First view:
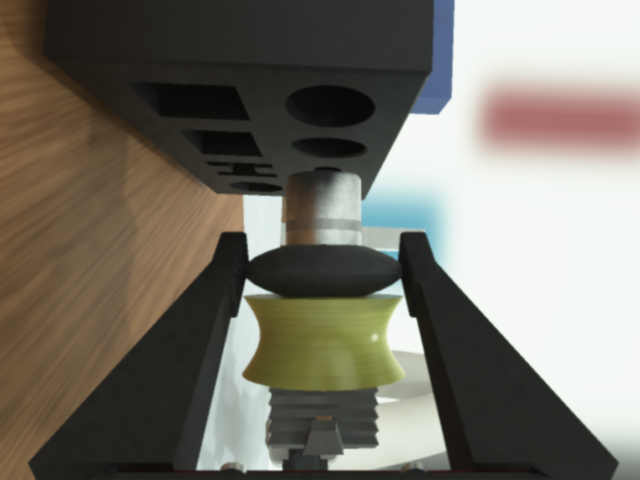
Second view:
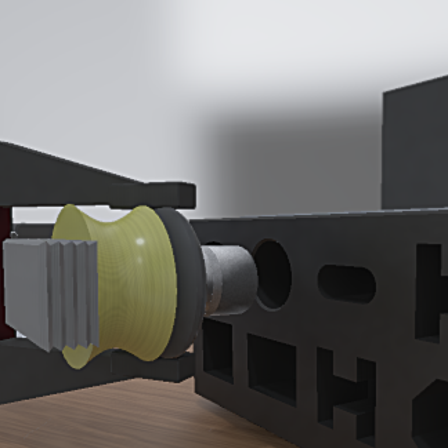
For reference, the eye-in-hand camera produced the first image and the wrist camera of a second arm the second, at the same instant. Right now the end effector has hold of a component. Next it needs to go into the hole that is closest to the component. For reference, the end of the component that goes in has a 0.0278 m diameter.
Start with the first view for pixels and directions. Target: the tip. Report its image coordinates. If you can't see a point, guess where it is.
(323, 177)
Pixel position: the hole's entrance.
(328, 148)
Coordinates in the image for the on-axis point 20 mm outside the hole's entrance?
(326, 200)
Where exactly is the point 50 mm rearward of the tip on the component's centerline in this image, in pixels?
(323, 313)
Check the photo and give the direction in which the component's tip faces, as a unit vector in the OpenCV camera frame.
[0.00, -1.00, 0.08]
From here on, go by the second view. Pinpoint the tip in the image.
(239, 279)
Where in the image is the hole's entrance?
(269, 275)
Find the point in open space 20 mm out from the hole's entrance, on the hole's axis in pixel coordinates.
(227, 278)
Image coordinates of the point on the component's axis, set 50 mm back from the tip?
(125, 284)
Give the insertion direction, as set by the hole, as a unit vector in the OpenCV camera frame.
[0.89, -0.10, 0.45]
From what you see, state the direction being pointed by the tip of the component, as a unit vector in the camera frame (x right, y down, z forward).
[0.88, -0.06, 0.46]
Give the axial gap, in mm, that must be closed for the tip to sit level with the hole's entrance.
12 mm
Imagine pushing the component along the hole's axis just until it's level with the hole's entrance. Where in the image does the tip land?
(263, 277)
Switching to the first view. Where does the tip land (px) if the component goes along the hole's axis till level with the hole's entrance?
(324, 146)
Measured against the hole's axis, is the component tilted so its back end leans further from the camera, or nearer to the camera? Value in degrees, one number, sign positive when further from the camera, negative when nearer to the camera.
1
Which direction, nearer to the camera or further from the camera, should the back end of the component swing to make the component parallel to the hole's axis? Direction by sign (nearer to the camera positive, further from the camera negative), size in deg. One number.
1
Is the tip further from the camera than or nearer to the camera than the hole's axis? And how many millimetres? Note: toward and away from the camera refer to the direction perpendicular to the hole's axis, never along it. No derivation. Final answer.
nearer, 4 mm
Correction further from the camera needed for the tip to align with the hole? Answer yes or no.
yes
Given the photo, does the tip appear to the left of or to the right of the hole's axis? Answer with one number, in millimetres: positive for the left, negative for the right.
1
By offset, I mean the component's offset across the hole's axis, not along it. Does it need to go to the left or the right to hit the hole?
right
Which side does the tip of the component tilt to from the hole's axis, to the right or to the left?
left
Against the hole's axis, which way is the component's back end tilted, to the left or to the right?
right
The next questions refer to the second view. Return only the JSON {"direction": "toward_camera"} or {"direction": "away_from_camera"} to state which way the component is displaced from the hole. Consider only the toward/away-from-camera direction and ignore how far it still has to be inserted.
{"direction": "away_from_camera"}
